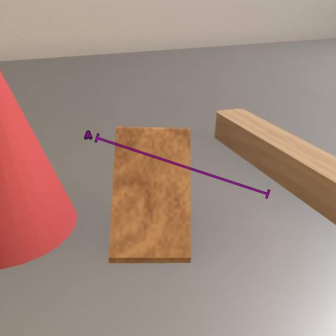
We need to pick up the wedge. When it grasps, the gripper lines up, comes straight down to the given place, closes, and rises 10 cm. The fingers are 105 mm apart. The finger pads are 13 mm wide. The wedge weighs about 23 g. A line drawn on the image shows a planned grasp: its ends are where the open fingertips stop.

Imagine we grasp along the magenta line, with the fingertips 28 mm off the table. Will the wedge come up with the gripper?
No.
